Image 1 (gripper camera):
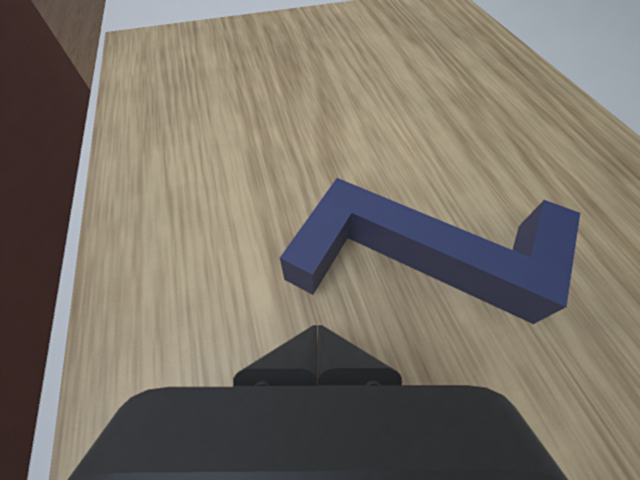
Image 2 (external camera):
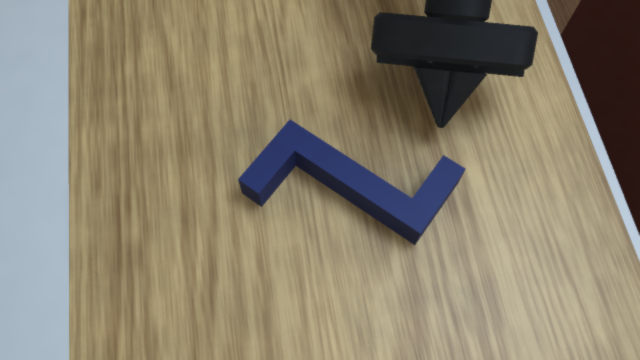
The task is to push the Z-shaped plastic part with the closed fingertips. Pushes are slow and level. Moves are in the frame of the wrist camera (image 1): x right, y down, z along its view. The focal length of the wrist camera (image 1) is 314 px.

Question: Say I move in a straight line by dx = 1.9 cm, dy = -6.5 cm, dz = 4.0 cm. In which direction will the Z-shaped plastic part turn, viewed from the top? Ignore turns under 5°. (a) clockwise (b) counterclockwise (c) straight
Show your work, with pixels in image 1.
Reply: The push goes from (317, 334) to (349, 208).
In image 1, it goes mostly up.
The center of mass is at (429, 246). Projected to the push's height, it's at (433, 240).
The push's line passes left of the center of mass.
Pushing up, left of the center of mass, turns it clockwise.
Answer: a
